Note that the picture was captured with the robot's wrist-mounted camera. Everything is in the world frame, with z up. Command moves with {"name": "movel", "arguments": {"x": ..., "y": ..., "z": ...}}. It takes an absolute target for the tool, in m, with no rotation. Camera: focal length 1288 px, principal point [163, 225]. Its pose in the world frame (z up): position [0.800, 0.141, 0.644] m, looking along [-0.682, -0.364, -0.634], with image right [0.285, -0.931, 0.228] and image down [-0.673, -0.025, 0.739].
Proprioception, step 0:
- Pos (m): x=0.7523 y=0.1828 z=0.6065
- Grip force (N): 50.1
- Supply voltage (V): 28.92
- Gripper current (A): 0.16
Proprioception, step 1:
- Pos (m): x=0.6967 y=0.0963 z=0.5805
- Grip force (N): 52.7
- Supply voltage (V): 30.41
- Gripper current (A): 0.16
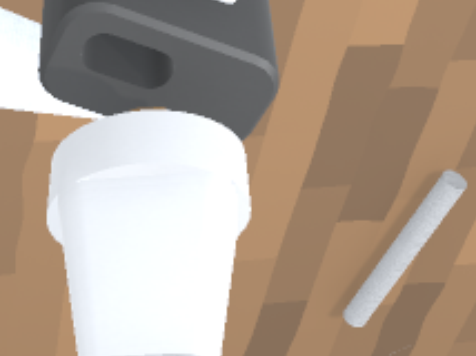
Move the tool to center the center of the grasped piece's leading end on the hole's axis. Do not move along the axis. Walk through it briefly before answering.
Now at x=0.6967 y=0.0963 z=0.5805
Move by x=0.0066 y=0.0046 z=-0.0010
x: 0.6967 + 0.0066 = 0.7033
y: 0.0963 + 0.0046 = 0.1009
z: 0.5805 - 0.0010 = 0.5795
So: {"name": "movel", "arguments": {"x": 0.7033, "y": 0.1009, "z": 0.5795}}

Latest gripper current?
0.16 A

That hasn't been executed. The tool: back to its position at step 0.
{"name": "movel", "arguments": {"x": 0.7523, "y": 0.1828, "z": 0.6065}}
